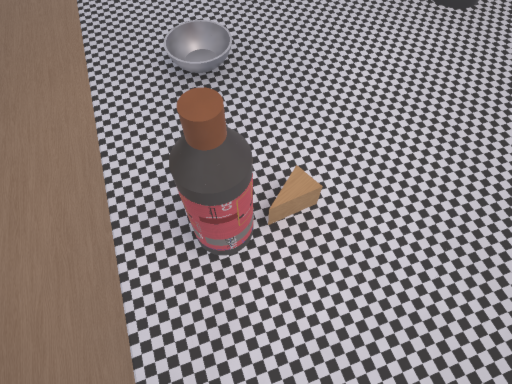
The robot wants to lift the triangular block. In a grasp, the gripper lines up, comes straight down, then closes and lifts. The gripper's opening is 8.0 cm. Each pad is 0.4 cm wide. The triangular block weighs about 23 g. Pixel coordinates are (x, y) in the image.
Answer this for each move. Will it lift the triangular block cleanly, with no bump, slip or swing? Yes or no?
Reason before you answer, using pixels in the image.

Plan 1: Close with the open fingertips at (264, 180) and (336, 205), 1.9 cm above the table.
Way in: clear.
The fingers overlap it by 1.7 cm from their tips.
Width at the pads: 3.1 cm
Once gripped, the pads press on it about 15° from head-on.
Weight: about 23 g
Center of mass: (294, 195), 0.7 cm horizontally from the middle of where it's gripped
The pads can hold that.
Answer: Yes
